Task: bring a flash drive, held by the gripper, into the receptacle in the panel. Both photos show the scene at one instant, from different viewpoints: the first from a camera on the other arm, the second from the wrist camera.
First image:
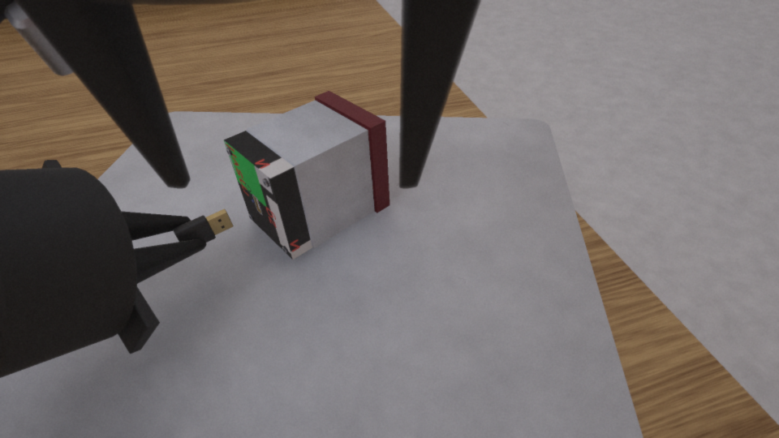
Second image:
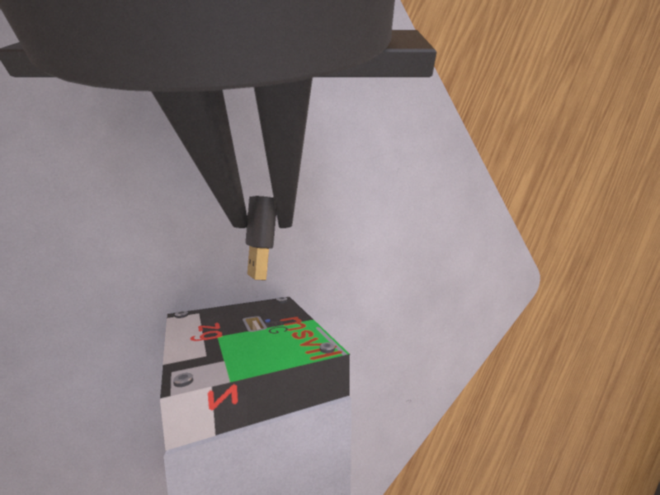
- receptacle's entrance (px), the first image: (257, 204)
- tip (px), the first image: (229, 217)
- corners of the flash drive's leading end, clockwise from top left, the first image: (224, 208), (226, 212), (233, 226), (231, 222)
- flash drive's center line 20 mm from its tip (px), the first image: (197, 232)
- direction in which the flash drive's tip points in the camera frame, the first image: [0.82, -0.44, 0.36]
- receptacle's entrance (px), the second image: (254, 323)
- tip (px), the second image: (256, 277)
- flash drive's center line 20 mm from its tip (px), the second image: (260, 225)
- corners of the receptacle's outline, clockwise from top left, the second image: (245, 319), (257, 317), (264, 328), (251, 330)
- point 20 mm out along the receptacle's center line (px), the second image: (252, 274)
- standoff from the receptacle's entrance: 18.5 mm
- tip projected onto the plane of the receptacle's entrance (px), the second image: (258, 322)
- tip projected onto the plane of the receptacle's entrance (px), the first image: (256, 203)

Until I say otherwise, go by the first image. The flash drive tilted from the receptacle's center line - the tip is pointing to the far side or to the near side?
near side

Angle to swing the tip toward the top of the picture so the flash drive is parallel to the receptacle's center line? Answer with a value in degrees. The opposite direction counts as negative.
2.4

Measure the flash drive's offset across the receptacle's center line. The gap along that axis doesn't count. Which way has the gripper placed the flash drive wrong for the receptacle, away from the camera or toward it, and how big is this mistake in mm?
Away from the camera, 1.3 mm.

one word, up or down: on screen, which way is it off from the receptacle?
up

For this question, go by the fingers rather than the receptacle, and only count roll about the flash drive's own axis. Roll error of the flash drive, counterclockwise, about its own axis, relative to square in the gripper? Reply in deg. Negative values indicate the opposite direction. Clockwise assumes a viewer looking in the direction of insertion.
28.2
